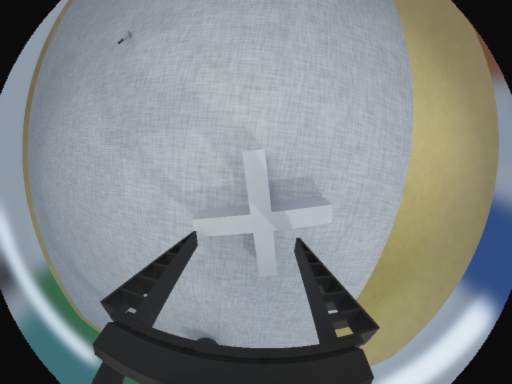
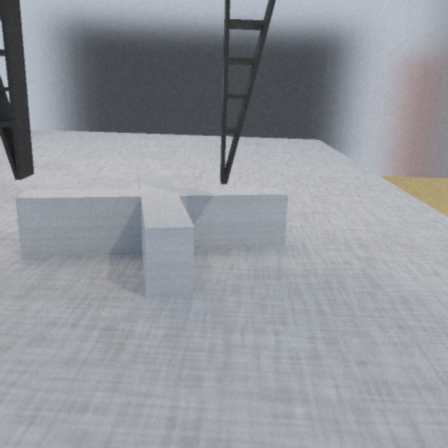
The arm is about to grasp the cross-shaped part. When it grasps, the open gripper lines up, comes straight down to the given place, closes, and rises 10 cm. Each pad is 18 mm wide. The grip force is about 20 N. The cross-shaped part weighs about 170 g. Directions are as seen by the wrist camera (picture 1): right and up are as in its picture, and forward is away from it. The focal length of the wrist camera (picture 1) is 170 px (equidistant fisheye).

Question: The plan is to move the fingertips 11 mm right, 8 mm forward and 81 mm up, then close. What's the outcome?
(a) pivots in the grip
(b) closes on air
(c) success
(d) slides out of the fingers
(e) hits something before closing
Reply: c

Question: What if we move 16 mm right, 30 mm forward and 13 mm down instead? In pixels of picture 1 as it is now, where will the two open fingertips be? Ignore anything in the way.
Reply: (218, 242) and (302, 246)

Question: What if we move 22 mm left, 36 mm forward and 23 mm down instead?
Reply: (191, 247) and (270, 253)

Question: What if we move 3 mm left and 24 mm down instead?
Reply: (196, 258) and (291, 265)

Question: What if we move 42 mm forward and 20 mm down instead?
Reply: (208, 245) and (287, 249)
